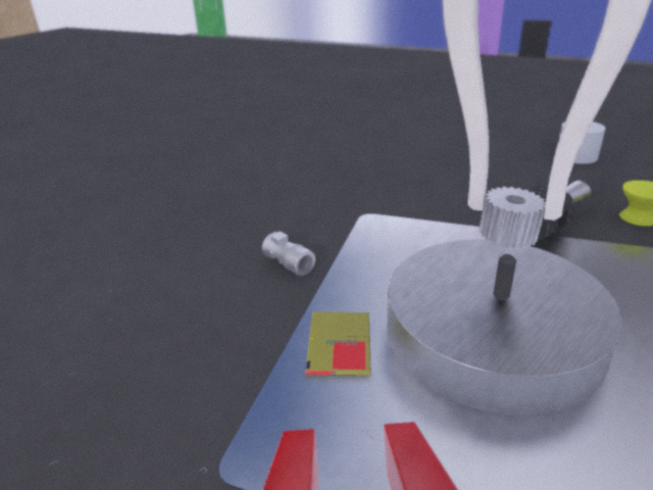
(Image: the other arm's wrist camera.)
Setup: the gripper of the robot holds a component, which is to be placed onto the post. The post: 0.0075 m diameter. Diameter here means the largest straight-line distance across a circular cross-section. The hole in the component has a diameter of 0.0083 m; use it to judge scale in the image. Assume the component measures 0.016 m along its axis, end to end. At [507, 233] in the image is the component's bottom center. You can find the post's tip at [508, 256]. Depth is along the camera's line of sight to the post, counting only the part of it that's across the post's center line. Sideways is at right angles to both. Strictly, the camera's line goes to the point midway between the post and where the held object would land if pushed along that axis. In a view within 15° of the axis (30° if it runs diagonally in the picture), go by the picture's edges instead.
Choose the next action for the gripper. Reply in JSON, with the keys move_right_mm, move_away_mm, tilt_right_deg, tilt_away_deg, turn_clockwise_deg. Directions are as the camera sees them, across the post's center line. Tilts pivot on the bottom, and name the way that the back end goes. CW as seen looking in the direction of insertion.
{"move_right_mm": 1.8, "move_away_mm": -1.0, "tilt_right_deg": -3, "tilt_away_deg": 0, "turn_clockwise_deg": 0}
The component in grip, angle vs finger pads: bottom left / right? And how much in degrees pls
Left, 5 degrees
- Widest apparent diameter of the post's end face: 10 px
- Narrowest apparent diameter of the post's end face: 5 px
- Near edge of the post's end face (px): [507, 259]
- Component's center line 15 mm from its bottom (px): [515, 202]
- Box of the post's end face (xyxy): [503, 253, 513, 259]
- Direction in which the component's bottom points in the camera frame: [-0.02, 0.85, 0.53]
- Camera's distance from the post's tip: 23.6 cm
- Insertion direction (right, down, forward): [0.04, 0.86, 0.51]
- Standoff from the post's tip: 10.4 mm
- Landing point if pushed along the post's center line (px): [503, 254]
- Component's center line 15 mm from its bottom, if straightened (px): [512, 202]
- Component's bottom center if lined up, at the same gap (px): [511, 235]
